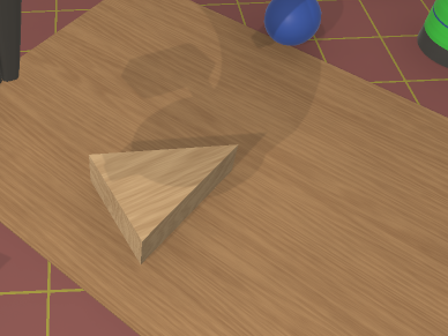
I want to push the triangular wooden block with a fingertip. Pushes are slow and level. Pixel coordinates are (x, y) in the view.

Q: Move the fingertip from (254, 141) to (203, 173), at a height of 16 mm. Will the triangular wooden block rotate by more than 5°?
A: Yes
